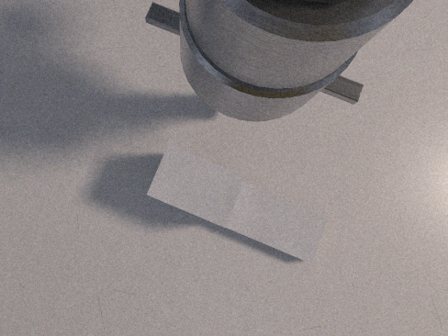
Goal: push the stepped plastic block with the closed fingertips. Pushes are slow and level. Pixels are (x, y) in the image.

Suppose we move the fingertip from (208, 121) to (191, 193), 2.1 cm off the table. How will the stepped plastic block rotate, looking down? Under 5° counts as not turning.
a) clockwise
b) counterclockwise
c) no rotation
b
